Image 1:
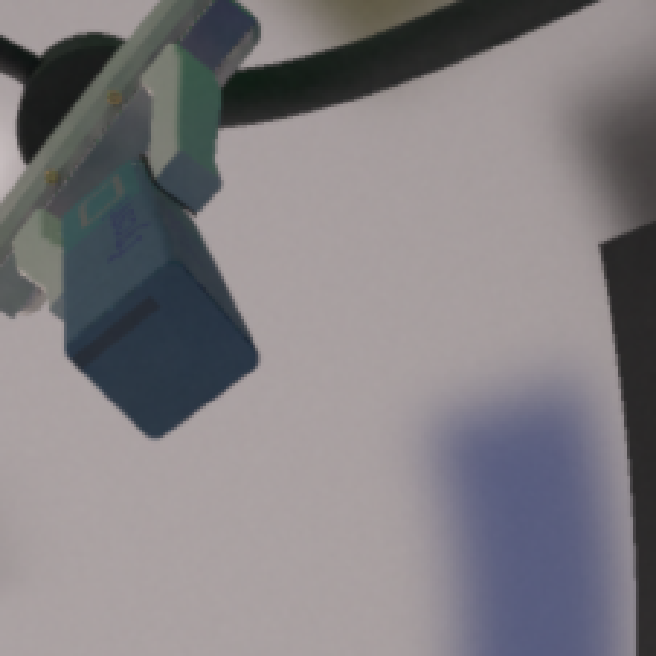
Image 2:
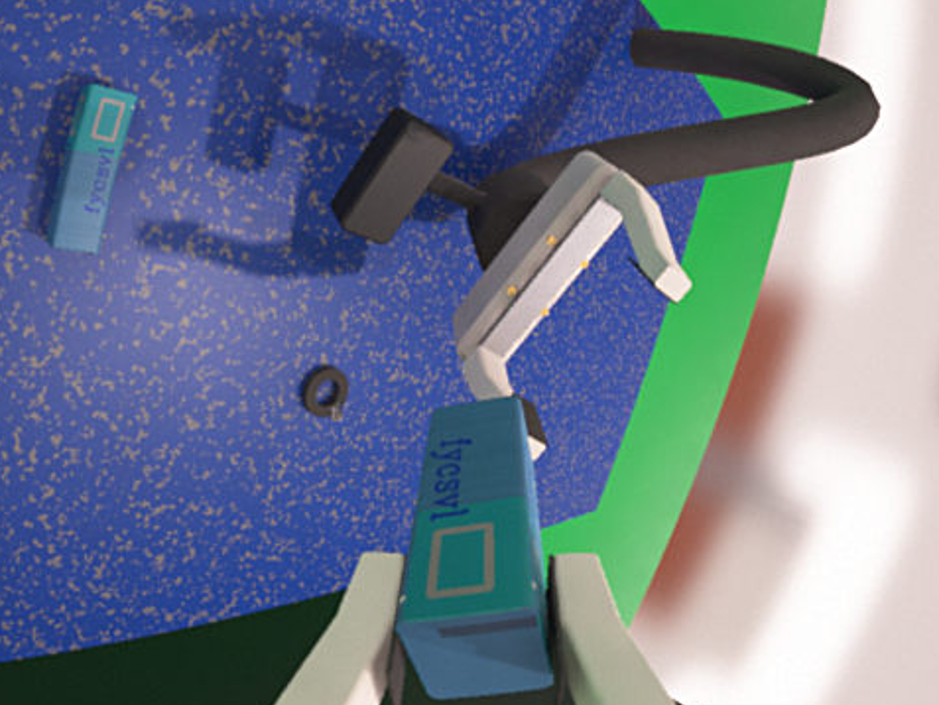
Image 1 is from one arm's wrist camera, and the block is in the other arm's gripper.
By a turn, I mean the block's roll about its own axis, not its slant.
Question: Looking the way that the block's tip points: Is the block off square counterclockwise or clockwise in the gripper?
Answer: Counterclockwise

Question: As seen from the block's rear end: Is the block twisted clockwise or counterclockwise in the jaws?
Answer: Counterclockwise
